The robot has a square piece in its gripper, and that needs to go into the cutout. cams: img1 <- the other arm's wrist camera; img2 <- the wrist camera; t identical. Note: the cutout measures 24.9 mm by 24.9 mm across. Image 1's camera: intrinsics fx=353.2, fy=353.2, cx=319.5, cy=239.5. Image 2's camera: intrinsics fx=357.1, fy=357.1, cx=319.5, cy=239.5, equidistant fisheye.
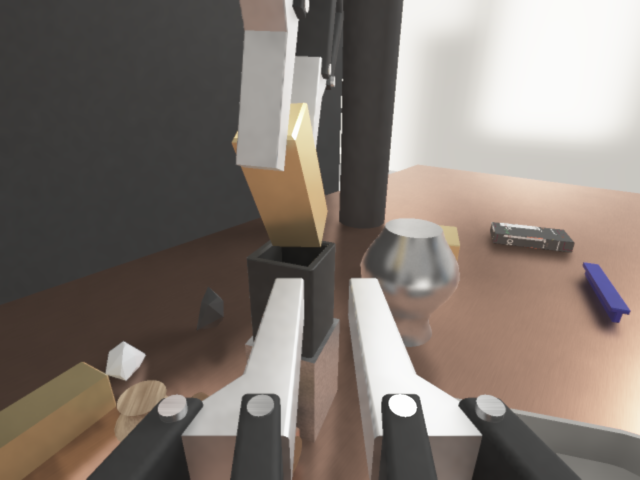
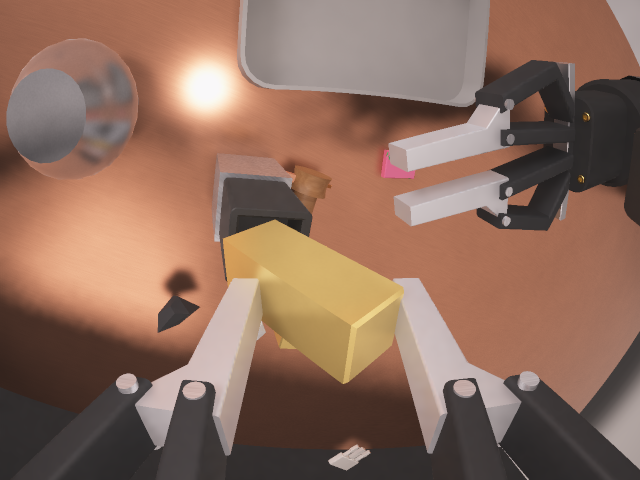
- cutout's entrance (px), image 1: [293, 250]
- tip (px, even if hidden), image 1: [301, 229]
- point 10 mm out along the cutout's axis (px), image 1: [292, 230]
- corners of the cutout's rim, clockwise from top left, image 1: [256, 256], [281, 236], [327, 244], [307, 265]
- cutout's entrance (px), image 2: [268, 248]
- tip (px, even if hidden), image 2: [249, 255]
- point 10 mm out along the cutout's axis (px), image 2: [272, 260]
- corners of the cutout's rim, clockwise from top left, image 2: [239, 217], [303, 221], [293, 276], [234, 275]
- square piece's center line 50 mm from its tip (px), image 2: [353, 323]
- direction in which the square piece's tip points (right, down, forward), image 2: [-0.71, -0.37, 0.60]
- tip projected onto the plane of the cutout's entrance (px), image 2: [247, 246]
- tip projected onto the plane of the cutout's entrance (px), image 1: [301, 243]
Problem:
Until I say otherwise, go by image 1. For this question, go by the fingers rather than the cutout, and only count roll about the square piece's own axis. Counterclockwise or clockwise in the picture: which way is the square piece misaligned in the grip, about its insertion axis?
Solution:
clockwise
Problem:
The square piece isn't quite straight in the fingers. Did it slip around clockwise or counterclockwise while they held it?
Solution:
It slipped around clockwise, 4 degrees.
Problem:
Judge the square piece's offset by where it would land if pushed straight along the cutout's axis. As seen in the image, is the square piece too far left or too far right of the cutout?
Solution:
Too far right
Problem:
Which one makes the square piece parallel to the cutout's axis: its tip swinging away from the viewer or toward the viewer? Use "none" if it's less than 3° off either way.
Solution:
toward
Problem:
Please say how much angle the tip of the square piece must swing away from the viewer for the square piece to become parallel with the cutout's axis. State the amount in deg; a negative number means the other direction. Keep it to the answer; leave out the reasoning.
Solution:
-26
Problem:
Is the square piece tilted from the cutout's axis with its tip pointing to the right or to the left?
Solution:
right
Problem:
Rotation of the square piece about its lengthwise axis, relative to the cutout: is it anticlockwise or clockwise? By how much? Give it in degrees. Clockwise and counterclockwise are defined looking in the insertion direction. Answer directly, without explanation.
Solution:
anticlockwise, 10°
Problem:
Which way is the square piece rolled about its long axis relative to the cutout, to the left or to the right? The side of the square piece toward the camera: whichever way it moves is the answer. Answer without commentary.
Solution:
right
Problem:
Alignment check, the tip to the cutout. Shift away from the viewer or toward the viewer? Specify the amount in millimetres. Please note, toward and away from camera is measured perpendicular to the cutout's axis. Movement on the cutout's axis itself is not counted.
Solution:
toward, 7.3 mm
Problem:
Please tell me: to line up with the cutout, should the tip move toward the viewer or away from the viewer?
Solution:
toward
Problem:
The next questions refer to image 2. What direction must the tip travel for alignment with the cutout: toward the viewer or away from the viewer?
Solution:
away
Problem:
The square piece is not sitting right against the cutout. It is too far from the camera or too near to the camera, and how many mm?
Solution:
Too near to the camera, by 3.9 mm.
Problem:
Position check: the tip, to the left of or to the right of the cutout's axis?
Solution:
left
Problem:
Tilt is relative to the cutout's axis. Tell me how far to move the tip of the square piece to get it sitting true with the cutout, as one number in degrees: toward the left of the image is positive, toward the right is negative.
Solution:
-26°
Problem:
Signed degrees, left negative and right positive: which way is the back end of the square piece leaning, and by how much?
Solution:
+26°
